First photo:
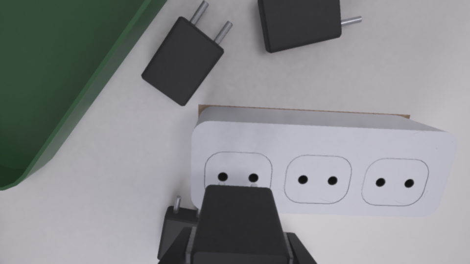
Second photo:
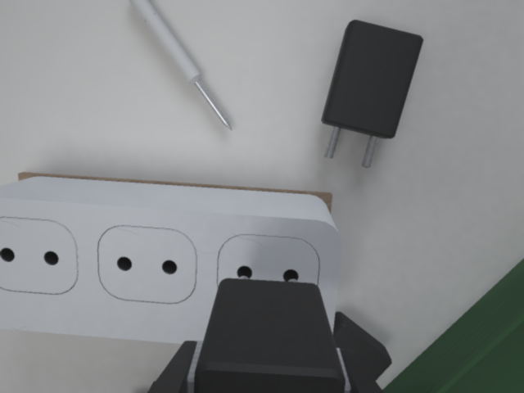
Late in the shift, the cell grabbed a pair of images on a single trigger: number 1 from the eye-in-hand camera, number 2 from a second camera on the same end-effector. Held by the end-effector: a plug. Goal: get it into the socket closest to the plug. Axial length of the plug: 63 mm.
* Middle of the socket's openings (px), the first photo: (238, 177)
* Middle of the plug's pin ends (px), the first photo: (237, 185)
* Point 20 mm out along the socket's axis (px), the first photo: (240, 194)
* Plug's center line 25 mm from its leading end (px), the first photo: (238, 209)
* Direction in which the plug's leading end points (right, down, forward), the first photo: [0.00, -0.28, 0.96]
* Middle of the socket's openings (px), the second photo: (267, 274)
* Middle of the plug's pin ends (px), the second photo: (268, 282)
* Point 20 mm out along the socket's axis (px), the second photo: (265, 297)
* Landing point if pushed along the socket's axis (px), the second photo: (269, 273)
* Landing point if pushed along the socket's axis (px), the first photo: (237, 178)
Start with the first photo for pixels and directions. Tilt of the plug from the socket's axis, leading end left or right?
Right
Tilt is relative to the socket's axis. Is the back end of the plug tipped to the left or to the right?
left
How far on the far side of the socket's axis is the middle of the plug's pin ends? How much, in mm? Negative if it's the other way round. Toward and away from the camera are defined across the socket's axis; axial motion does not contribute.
+0.7
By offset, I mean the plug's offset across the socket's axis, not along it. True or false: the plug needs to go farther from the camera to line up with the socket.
False
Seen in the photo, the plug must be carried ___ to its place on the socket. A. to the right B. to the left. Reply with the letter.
A
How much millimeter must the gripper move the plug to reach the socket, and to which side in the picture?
0.7 mm to the right
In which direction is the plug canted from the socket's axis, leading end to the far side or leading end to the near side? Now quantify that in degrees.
0.3 degrees to the far side
